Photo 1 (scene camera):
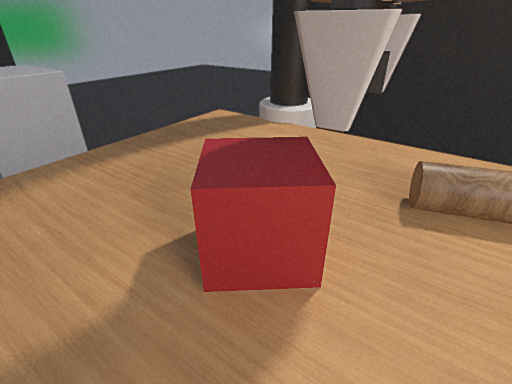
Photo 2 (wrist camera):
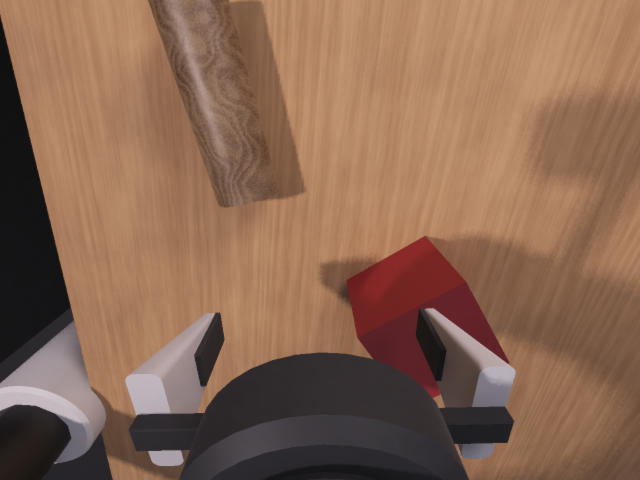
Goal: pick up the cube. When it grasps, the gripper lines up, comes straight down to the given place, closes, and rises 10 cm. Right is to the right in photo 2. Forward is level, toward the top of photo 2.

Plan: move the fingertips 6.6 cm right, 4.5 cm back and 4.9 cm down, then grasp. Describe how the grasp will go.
It's held firmly, and lifts cleanly.

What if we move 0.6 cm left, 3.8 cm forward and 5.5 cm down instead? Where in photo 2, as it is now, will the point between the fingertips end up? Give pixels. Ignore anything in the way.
(309, 212)

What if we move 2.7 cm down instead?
(319, 293)
